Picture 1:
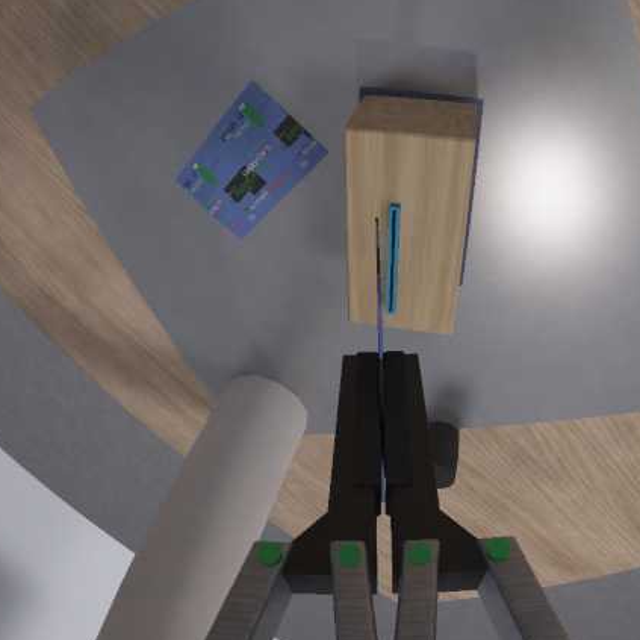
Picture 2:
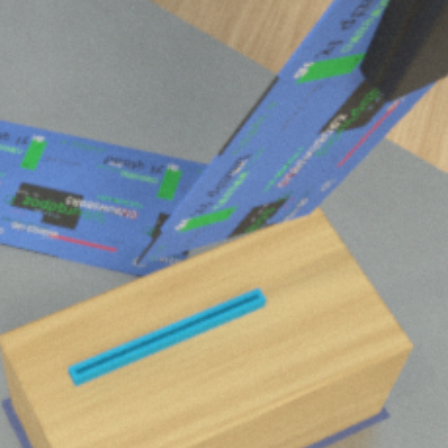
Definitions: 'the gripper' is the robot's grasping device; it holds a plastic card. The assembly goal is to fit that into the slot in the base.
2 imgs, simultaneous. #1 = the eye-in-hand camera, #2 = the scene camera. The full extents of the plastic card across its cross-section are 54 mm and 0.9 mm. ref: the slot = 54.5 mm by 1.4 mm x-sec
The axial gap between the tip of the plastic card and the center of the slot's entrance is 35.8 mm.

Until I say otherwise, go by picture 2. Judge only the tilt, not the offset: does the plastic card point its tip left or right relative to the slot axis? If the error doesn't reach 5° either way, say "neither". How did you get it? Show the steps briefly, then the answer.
Tip at (227,237)
50 mm back along its center line: (339,107)
If it were straight, that would be at (250,91)
The difference has a component of 92.5 px right
At about 5.04 px/mm, that's 92.5 / 5.04 = 18.4 mm
Its rear end leans asin(18.4 / 50) = 22° that way, so its tip points left
Final answer: Left
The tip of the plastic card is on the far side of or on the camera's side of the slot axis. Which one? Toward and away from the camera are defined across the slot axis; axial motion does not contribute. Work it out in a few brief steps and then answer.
Picture 2: tip at (227,237), slot at (169,332)
Picture 1: tip at (378,289), slot at (392,264)
Let g be the gap along the axis, d the offset away from picture 2's camera, and s the offset to the right in picture 2
s ≈ 11.7 mm
In picture 2 it looks 23.9 mm out along the axis: 0.49 g + 0.87 d - 0.04 s = 23.9
In picture 1 it looks 10.2 mm out along the axis: 0.59 g - 0.31 d - 0.74 s = 10.2
Solving: g = 36.0 mm, d = 7.7 mm
Final answer: Far side
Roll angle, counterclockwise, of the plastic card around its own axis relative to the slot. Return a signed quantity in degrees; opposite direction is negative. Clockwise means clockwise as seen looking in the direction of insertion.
4
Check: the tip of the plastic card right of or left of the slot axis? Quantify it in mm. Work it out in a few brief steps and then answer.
Tip at (227,237), slot at (169,332)
Gap along the axis ≈ 35.8 mm
Pushed straight in, it lands at (215,313)
Its miss has a component of 43.7 px right
Scale that way ≈ 3.72 px/mm
Offset = 43.7 / 3.72 = 11.7 mm
Final answer: Right, 11.7 mm
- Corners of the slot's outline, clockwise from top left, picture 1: (392,212), (395,212), (392,310), (389,310)
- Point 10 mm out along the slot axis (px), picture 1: (388,278)
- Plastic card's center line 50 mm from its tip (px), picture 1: (379,347)
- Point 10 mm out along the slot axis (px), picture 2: (170,313)
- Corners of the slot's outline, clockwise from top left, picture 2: (78,368), (254,294), (256,298), (80,372)
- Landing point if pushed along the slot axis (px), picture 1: (393,237)
